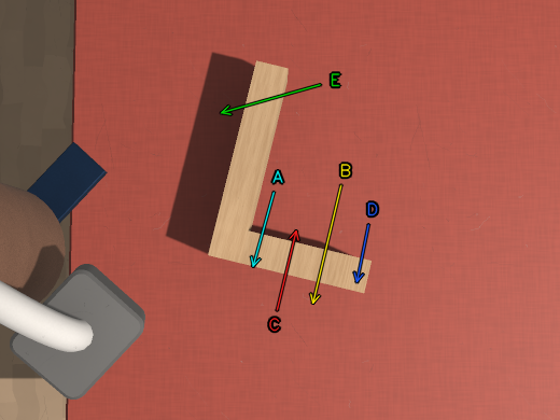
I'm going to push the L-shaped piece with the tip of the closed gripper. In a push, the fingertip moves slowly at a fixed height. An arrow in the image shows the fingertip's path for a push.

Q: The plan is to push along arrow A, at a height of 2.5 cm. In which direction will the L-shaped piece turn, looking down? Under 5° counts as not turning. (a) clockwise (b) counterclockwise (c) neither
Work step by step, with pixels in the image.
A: The push goes from (273, 192) to (253, 266).
In the image, it goes mostly down.
The center of mass is at (270, 202).
The push's line passes through the center of mass.
Pushing down, through the center of mass, slides it with almost no turn.
Answer: c
